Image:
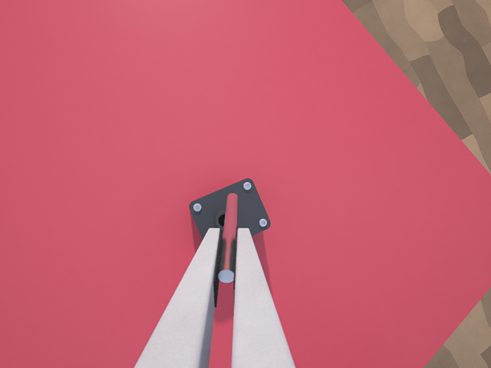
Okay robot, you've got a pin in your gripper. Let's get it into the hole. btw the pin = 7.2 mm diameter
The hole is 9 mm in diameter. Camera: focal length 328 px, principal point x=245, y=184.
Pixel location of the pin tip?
x=232, y=198

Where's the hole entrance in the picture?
x=225, y=220

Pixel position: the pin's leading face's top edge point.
x=232, y=193

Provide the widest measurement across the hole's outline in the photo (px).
13

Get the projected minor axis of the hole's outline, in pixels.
13

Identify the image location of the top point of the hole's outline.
x=225, y=214

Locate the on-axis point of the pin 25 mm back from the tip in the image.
x=231, y=217

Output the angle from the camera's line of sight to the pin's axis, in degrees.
27

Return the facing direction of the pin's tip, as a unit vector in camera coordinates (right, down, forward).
[0.00, -0.41, 0.91]

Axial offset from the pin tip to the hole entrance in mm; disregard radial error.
Unclear when looking along the axis: roughly 8 to 32 mm. A side view would settle it.

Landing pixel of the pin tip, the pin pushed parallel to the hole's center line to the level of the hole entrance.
x=229, y=198

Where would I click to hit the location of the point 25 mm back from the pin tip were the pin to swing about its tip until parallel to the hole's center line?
x=237, y=196

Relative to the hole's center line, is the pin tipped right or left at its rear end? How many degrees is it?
8° left

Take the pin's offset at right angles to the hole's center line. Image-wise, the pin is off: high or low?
High

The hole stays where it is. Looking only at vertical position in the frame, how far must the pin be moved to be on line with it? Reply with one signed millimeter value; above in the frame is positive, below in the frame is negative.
-15.1 mm

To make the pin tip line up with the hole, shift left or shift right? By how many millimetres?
3.2 mm left

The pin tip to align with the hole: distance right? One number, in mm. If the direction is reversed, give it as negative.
-3.2

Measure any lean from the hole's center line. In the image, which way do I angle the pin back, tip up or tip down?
Tip down

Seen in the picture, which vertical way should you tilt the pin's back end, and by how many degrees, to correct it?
Up, 29°
